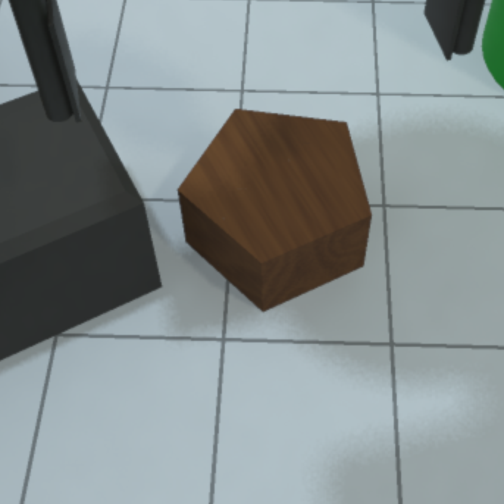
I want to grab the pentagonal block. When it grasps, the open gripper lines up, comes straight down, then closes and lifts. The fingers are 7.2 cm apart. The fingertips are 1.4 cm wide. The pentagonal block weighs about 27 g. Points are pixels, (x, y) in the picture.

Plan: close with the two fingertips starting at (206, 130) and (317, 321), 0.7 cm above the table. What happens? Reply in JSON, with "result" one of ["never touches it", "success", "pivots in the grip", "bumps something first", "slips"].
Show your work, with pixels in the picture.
Way in: clear.
The fingers overlap it by 1.9 cm from their tips.
Width at the pads: 4.8 cm
Once gripped, the pads press on it head-on.
Weight: about 27 g
Center of mass: (278, 204), 0.6 cm horizontally from the middle of where it's gripped
The pads can hold that.
Answer: {"result": "success"}
